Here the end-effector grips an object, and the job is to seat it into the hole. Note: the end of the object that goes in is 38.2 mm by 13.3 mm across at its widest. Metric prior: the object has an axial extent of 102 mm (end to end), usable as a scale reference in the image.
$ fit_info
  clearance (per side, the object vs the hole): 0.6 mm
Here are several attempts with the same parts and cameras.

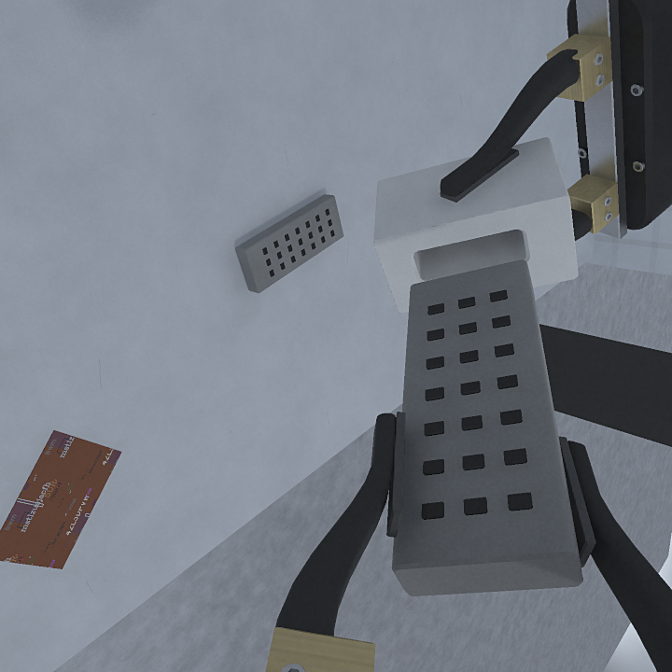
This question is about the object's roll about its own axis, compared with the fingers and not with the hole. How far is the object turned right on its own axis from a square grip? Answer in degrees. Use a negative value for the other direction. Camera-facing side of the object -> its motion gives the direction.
-26.1
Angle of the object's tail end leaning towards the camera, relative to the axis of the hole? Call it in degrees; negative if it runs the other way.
3.6
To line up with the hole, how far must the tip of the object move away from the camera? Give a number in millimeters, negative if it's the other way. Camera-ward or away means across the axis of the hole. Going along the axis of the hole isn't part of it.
7
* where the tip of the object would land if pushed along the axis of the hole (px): (465, 242)
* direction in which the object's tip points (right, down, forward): [0.13, -0.66, 0.74]

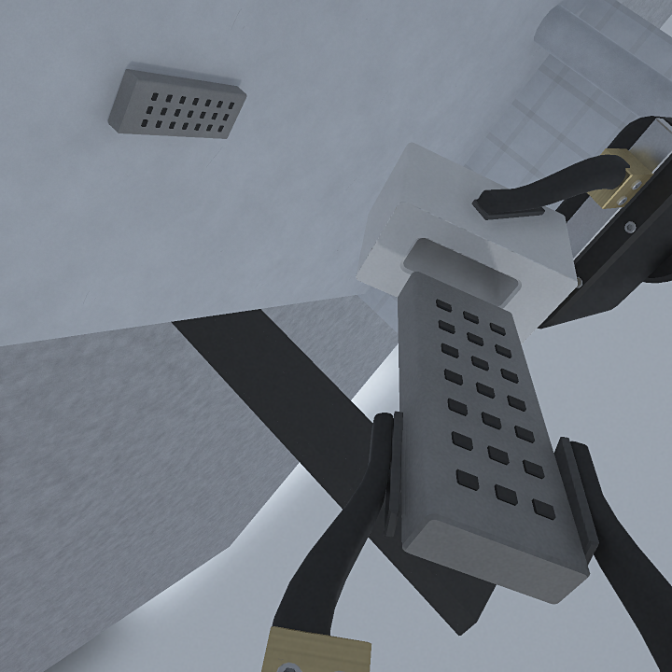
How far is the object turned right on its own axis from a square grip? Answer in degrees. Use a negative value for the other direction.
18.4
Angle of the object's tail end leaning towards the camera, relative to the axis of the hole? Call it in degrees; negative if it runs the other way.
9.6
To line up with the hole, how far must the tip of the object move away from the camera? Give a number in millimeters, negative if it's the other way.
-4
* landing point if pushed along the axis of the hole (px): (455, 283)
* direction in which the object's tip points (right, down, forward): [0.07, -0.56, 0.83]

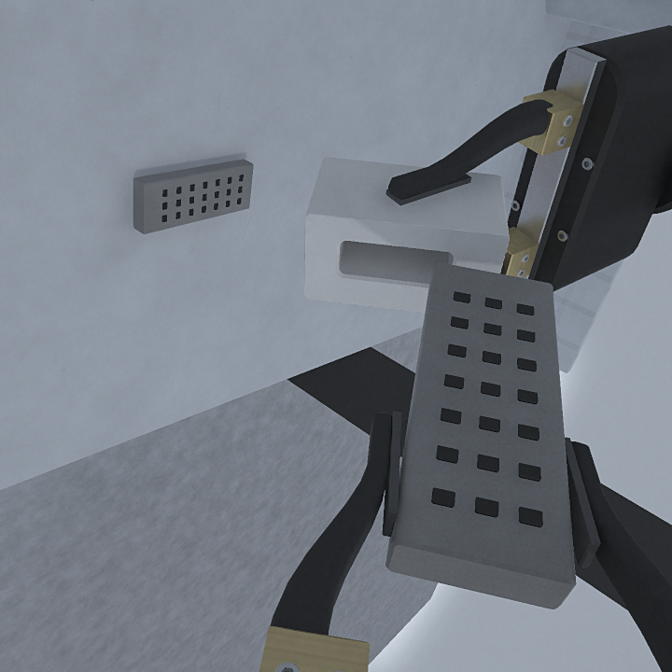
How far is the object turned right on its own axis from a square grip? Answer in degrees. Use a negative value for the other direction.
0.0
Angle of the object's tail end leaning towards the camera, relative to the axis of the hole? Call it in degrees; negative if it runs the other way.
1.1
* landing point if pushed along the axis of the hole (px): (487, 265)
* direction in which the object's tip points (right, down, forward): [0.20, -0.66, 0.73]
